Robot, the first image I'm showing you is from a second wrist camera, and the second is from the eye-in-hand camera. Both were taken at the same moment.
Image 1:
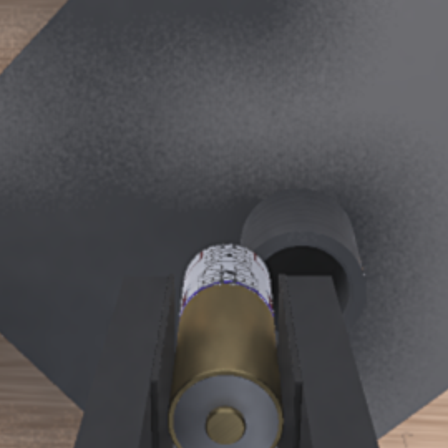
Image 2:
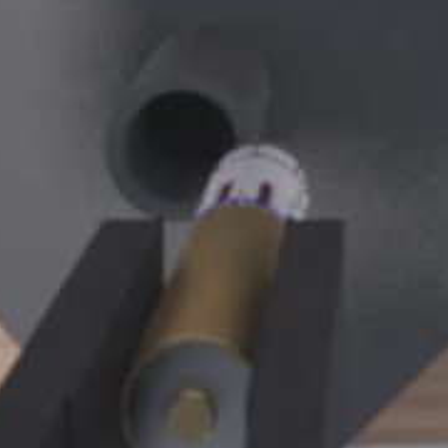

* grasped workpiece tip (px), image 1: (226, 283)
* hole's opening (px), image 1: (300, 293)
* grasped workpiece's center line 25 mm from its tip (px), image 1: (226, 342)
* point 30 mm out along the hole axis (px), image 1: (304, 364)
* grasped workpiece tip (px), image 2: (258, 193)
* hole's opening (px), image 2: (179, 147)
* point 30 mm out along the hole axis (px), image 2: (140, 238)
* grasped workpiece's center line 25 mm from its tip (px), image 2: (232, 279)
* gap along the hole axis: 7.2 mm
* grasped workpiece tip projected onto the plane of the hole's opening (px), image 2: (262, 173)
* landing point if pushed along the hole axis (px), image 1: (228, 269)

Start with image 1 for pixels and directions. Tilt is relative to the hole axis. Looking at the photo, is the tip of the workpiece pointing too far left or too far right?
It's pointing too far left.

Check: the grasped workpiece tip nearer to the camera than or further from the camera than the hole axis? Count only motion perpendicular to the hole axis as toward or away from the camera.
nearer

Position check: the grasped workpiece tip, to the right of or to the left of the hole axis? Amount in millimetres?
12.6 mm left

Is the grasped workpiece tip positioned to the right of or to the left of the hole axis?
left
